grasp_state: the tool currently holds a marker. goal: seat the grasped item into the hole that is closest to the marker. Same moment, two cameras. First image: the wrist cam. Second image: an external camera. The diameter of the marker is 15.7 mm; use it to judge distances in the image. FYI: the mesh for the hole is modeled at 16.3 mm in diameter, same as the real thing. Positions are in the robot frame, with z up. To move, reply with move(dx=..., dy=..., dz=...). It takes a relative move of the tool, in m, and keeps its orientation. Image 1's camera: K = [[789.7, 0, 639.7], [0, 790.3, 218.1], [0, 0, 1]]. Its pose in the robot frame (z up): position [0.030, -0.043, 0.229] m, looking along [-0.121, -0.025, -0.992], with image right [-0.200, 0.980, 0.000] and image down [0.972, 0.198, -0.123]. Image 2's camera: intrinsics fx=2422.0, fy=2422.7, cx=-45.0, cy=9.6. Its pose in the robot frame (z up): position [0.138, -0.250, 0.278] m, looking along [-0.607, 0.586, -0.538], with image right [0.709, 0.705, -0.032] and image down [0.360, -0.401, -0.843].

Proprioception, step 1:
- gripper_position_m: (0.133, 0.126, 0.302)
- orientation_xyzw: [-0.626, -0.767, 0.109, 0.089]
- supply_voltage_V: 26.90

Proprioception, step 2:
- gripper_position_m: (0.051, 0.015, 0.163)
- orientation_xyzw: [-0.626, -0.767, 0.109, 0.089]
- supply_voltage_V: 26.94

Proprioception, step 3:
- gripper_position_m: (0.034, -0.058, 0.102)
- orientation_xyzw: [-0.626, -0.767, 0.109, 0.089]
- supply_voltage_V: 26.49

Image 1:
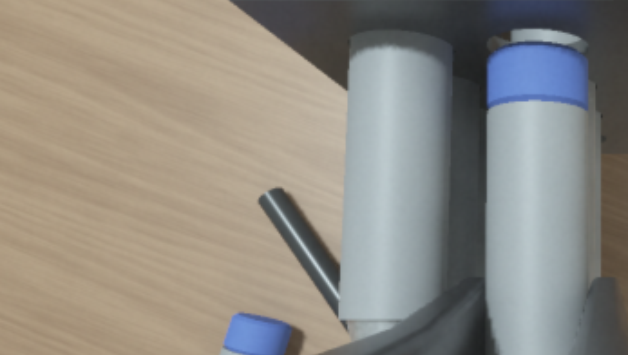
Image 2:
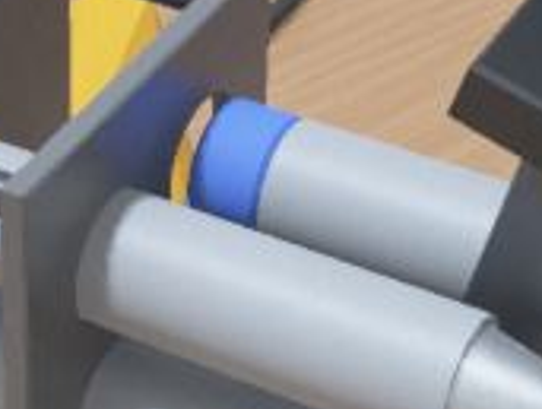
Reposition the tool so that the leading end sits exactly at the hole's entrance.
move(dx=-0.001, dy=0.000, dz=0.000)
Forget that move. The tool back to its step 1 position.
move(dx=0.099, dy=0.184, dz=0.200)
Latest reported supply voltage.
26.49 V
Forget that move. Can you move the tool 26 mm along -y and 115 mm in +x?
move(dx=0.115, dy=-0.026, dz=0.000)
